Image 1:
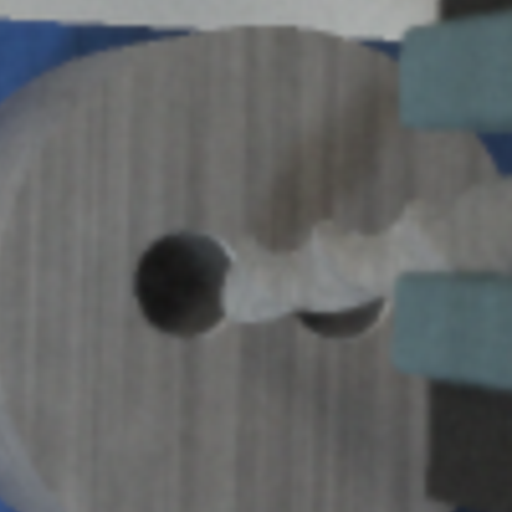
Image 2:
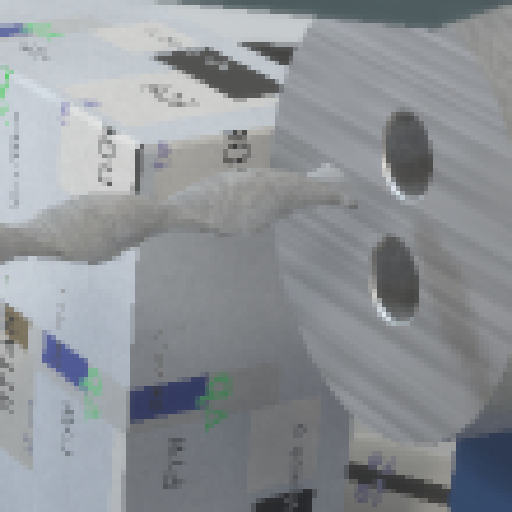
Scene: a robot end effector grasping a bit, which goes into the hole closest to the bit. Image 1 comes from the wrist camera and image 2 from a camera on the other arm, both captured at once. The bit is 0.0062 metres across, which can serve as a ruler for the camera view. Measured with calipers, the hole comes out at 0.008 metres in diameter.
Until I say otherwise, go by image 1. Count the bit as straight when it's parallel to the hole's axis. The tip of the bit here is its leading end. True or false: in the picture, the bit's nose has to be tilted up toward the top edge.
True
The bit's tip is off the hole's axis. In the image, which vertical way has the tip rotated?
Down
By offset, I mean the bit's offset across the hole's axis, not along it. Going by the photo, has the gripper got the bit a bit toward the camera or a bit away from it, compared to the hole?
A bit away from the camera, 1.8 mm.
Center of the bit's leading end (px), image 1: (243, 281)
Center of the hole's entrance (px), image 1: (187, 284)
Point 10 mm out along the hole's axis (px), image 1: (231, 288)
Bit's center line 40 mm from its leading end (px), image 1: (467, 240)
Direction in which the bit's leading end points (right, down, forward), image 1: [-0.33, 0.09, 0.94]
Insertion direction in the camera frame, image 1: [-0.34, 0.00, 0.94]
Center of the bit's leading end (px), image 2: (340, 186)
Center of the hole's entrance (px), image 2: (406, 156)
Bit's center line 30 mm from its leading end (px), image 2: (63, 234)
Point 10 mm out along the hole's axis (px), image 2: (314, 169)
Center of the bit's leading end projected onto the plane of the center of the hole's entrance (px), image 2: (407, 177)
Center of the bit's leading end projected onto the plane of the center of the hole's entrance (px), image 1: (211, 278)
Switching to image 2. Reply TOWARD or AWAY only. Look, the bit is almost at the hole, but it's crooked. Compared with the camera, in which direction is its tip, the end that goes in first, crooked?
AWAY
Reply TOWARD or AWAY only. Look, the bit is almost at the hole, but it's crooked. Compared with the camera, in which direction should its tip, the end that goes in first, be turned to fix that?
TOWARD
